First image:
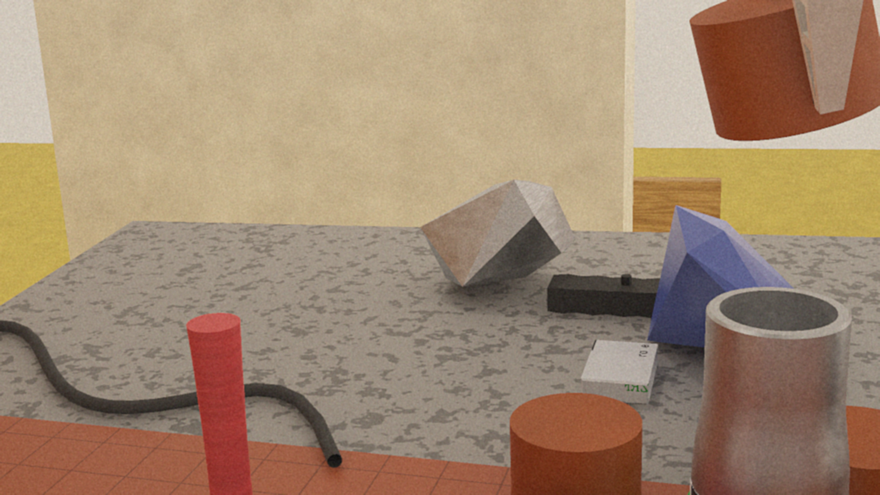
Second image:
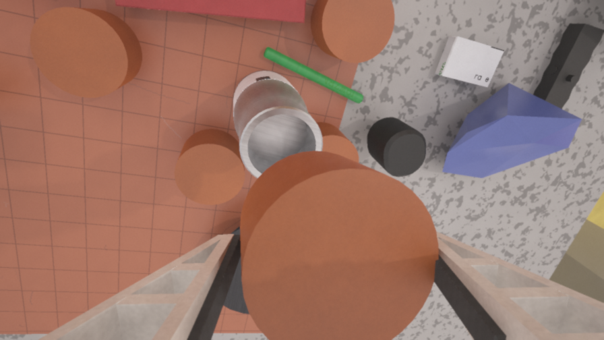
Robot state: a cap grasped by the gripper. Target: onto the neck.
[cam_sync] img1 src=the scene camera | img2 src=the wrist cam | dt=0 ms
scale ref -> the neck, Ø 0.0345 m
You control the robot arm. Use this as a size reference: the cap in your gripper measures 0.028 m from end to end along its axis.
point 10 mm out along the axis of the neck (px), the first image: (780, 271)
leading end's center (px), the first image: (800, 112)
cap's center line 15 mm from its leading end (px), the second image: (328, 243)
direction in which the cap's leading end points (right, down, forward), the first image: [0.29, 0.92, 0.27]
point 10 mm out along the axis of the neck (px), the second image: (286, 157)
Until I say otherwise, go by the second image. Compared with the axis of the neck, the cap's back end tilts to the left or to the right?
right
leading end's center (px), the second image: (313, 222)
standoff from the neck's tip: 49 mm
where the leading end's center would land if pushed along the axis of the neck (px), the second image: (286, 155)
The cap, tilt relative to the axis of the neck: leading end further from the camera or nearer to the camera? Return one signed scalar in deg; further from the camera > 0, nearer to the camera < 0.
+14
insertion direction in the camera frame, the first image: [0.04, 0.95, 0.31]
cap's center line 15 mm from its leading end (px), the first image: (787, 50)
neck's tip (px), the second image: (282, 148)
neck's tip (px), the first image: (778, 309)
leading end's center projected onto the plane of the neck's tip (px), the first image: (789, 306)
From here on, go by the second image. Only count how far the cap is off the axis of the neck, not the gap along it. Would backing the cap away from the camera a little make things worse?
Yes
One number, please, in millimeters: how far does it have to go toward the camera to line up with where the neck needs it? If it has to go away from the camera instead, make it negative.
+4 mm
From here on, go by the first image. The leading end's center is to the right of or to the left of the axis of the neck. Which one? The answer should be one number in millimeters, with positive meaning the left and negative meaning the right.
-3
